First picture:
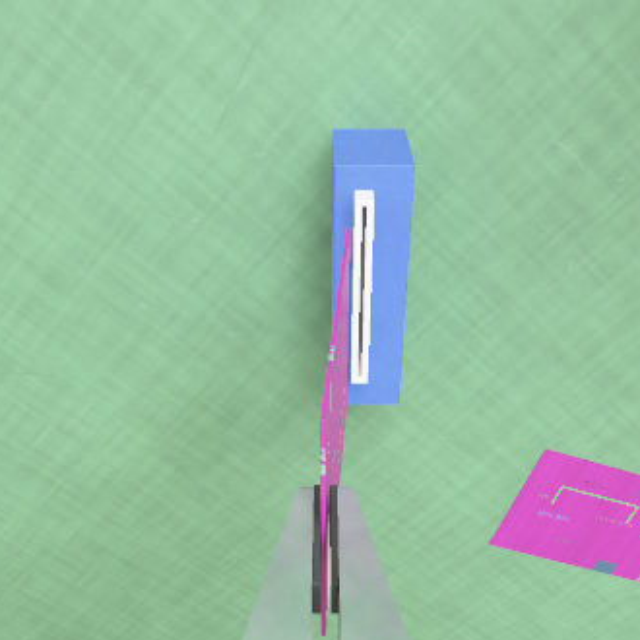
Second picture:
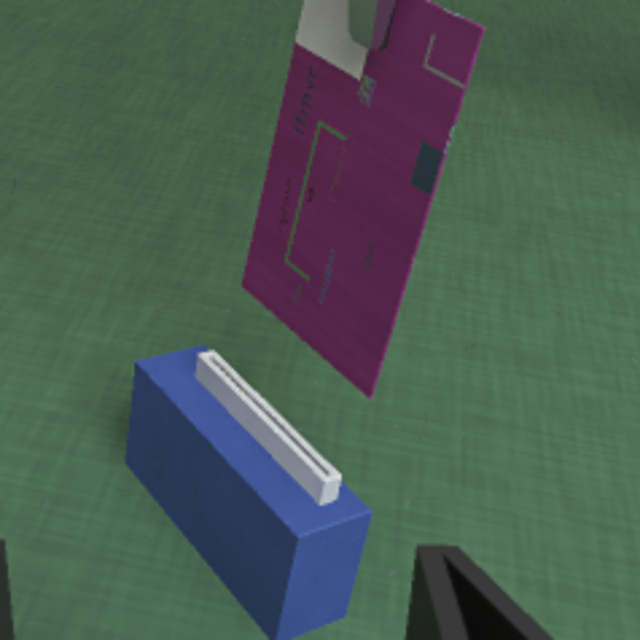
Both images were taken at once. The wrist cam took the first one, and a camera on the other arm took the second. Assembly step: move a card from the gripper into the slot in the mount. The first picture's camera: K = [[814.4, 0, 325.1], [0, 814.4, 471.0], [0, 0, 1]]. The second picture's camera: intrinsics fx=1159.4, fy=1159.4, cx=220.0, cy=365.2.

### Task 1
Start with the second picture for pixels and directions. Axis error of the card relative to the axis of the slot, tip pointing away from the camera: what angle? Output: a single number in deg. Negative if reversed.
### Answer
-3
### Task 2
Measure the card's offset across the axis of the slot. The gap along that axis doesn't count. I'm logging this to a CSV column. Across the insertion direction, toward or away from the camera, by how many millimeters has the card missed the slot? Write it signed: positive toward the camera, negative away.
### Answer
-1.1
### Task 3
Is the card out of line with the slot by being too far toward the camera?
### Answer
No
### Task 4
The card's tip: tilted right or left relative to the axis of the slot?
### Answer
Left
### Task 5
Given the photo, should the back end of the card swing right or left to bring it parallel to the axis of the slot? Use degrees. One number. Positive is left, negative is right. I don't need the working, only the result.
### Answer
3
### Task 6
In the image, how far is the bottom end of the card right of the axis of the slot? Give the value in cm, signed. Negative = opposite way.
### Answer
0.56
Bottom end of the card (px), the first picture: [346, 325]
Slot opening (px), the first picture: [361, 298]
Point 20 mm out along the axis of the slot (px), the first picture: [364, 330]
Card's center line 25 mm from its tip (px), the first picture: [341, 372]
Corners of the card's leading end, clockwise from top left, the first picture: [346, 233], [350, 233], [346, 404], [343, 404]
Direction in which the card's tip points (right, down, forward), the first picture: [0.07, -0.61, 0.79]
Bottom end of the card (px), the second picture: [302, 339]
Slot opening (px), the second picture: [265, 410]
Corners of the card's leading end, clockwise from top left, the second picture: [243, 289], [246, 288], [368, 395], [365, 396]
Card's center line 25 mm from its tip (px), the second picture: [326, 247]
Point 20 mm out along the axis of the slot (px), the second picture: [277, 344]
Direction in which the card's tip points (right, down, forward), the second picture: [-0.19, 0.84, 0.51]
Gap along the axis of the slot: 2.22 cm
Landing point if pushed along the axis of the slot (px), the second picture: [287, 412]
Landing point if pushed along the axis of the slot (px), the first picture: [345, 289]
